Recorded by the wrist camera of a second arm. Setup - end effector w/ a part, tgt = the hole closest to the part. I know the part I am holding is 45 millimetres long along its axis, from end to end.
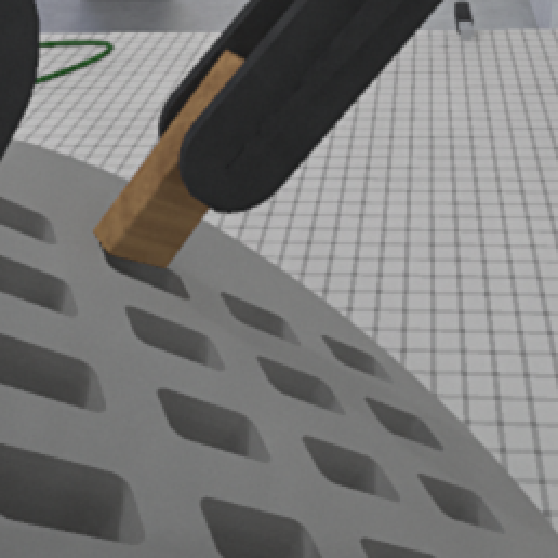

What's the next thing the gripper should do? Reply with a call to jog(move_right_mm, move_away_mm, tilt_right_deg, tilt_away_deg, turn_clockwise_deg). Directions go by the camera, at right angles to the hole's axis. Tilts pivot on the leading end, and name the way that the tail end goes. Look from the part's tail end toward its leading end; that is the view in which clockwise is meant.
jog(4.9, -3.4, -1, 0, 18)

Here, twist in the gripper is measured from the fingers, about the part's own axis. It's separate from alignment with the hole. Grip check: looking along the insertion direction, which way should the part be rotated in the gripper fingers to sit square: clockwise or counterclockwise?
Clockwise

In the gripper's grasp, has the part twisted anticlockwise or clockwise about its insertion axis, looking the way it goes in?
Anticlockwise
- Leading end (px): (129, 250)
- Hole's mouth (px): (145, 270)
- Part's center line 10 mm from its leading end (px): (159, 210)
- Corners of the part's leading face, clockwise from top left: (90, 230), (148, 246), (167, 270), (108, 255)
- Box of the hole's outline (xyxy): [97, 238, 193, 303]

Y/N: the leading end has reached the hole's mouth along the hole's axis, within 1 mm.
Yes
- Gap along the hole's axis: 0.3 mm
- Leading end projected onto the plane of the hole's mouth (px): (128, 251)
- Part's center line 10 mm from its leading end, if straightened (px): (158, 210)
